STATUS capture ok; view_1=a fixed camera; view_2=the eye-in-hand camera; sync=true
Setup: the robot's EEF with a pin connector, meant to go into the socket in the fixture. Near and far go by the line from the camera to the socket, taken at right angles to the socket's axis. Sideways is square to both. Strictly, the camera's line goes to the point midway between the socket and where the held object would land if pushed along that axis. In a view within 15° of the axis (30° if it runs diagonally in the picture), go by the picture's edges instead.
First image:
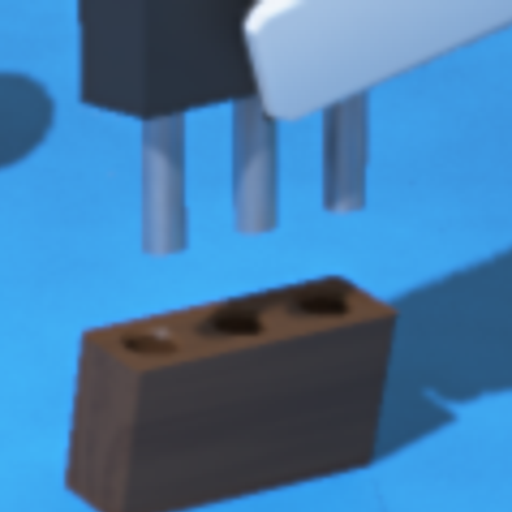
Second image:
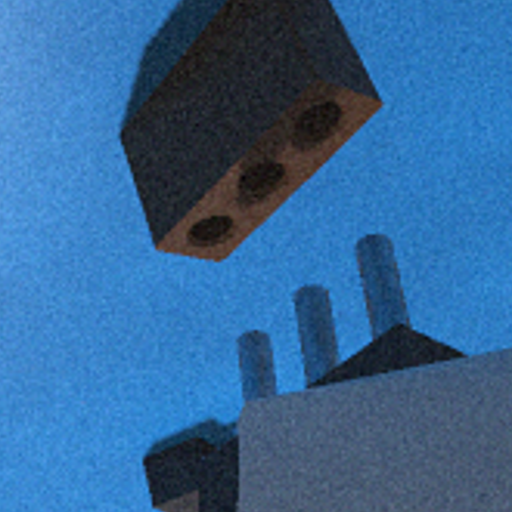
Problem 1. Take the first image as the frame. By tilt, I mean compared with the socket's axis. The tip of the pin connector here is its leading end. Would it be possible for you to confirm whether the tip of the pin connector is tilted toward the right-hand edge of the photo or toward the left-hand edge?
It is tilted toward the right-hand edge.

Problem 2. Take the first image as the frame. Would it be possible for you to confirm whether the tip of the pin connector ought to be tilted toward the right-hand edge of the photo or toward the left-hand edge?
It ought to be tilted toward the left-hand edge.

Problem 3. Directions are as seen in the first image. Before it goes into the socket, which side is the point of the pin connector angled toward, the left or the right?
It's angled toward the right.

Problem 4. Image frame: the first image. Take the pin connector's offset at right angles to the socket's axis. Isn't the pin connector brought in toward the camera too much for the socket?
Yes

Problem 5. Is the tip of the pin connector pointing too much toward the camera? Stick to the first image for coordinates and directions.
Yes
